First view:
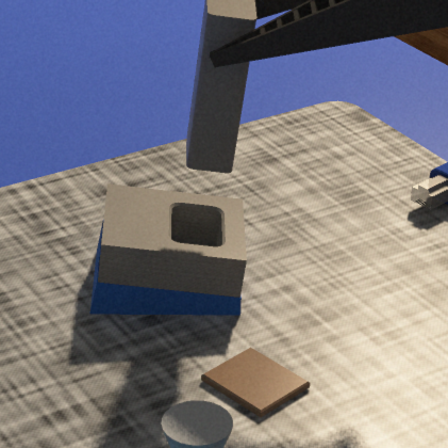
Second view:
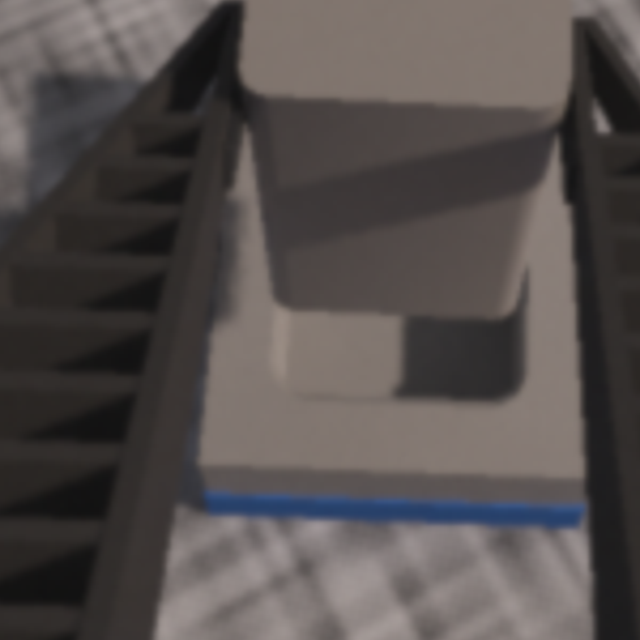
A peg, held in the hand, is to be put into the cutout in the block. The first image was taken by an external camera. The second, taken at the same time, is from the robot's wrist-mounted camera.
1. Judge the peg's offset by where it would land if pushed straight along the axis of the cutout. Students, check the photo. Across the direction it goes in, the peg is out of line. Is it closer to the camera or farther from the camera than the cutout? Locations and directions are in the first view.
Closer

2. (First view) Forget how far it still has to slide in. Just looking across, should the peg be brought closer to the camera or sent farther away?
farther away

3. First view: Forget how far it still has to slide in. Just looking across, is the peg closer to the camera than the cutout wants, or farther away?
closer

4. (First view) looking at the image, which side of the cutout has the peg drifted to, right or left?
right

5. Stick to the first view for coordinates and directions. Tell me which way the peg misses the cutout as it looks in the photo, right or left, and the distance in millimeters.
Right, 0.7 millimeters
